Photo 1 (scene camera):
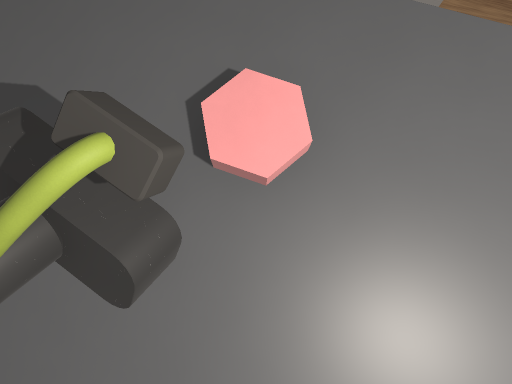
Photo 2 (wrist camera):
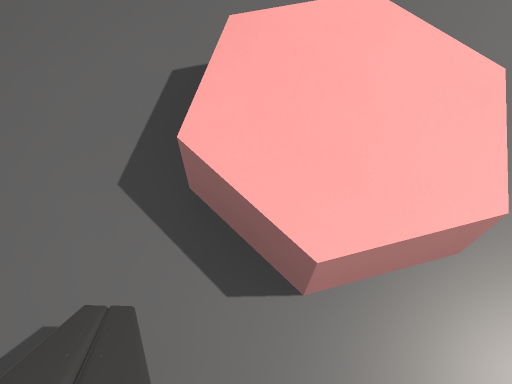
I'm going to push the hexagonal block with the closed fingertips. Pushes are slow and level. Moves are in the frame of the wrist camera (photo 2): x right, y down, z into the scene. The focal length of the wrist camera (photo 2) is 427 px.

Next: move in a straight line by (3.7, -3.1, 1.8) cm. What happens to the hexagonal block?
It slides along with almost no turn.

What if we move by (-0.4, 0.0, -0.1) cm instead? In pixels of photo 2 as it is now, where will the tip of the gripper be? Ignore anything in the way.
(91, 332)

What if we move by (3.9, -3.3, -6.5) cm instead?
(387, 151)
